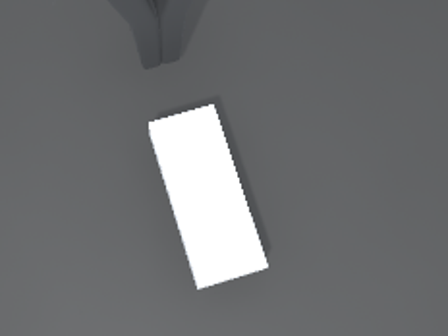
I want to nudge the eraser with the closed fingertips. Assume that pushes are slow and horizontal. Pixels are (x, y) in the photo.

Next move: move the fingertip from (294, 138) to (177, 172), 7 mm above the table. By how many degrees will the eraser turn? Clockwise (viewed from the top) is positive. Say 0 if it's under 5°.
-31
